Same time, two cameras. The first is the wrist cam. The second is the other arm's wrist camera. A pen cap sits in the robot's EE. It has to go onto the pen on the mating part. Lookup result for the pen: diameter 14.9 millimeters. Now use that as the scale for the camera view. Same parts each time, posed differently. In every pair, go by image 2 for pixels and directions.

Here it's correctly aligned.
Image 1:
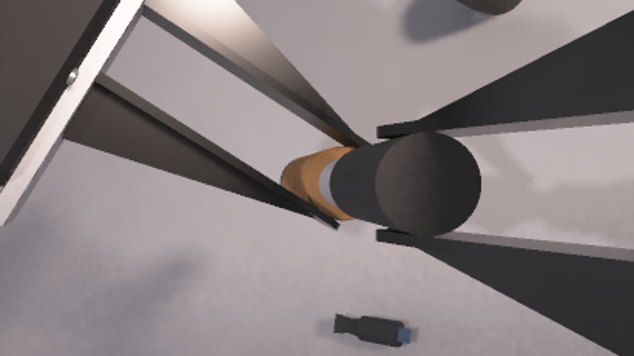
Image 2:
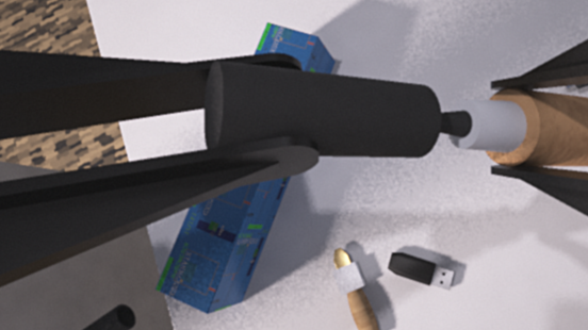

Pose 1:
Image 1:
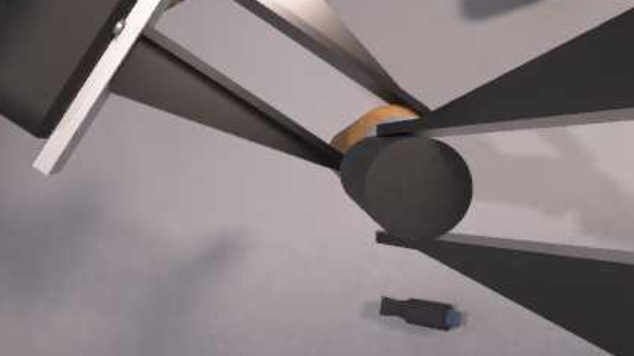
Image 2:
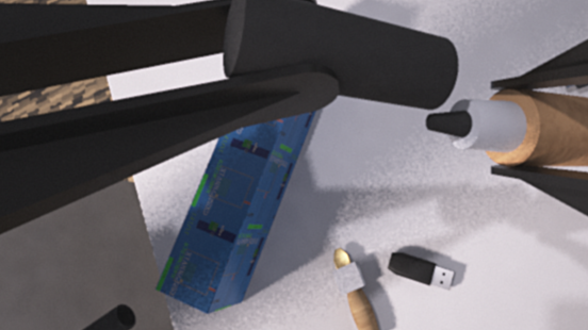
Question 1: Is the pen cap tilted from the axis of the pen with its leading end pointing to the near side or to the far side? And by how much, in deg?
Near side, 2°

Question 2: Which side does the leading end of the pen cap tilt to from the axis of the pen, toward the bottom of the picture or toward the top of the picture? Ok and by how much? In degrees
Down, 4°
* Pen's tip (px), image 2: (430, 121)
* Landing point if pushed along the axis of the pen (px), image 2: (437, 74)
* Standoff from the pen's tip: 1 mm

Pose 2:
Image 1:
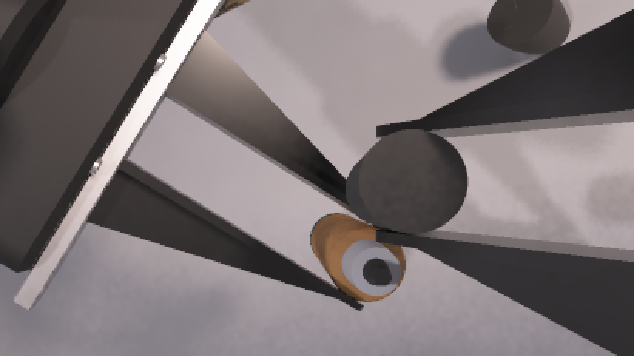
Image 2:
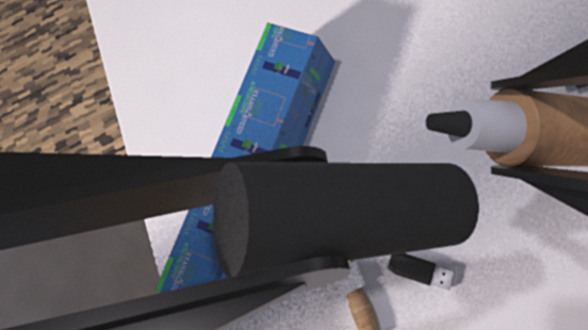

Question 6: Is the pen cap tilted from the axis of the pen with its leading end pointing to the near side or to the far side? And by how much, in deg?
Far side, 4°
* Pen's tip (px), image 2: (430, 121)
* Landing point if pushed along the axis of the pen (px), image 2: (460, 203)
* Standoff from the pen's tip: 4 mm

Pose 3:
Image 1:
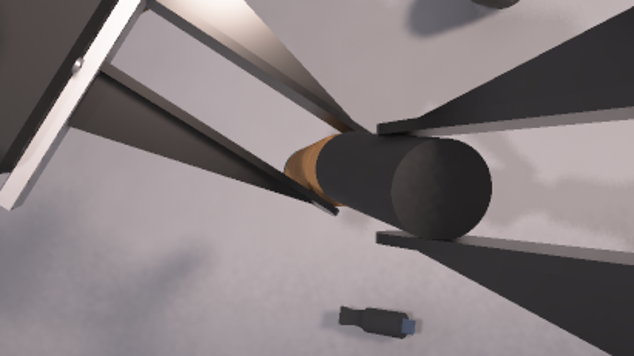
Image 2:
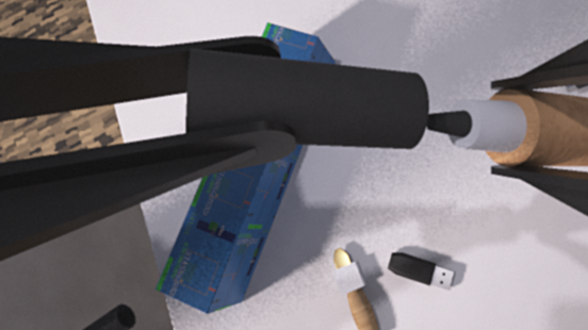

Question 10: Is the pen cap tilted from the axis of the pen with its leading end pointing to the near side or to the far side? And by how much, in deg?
Near side, 10°
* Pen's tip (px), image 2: (430, 121)
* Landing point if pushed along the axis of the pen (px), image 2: (438, 113)
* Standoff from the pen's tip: 8 mm

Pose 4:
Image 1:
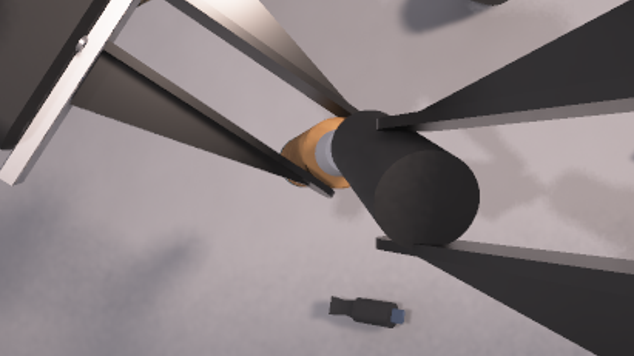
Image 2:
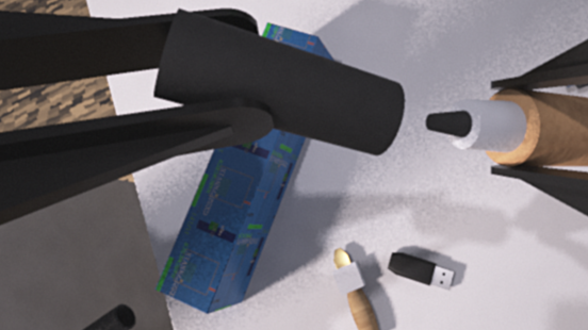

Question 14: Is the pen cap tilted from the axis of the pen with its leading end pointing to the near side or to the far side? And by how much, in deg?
Near side, 8°

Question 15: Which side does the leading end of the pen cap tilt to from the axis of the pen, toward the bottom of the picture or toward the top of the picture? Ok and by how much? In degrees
Down, 12°
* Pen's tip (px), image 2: (430, 121)
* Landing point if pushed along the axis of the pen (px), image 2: (430, 121)
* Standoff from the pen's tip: 13 mm
